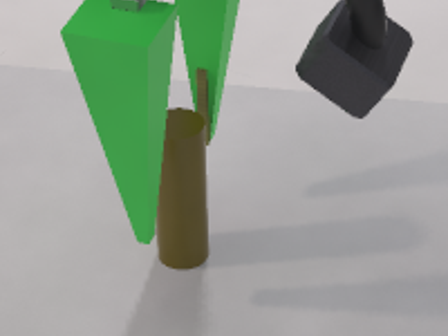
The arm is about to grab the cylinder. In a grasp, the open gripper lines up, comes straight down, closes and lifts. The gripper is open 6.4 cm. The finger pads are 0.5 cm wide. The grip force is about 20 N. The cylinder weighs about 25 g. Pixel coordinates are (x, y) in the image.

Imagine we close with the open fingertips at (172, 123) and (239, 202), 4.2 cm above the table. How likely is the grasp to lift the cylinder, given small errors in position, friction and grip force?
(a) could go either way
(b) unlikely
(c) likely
b
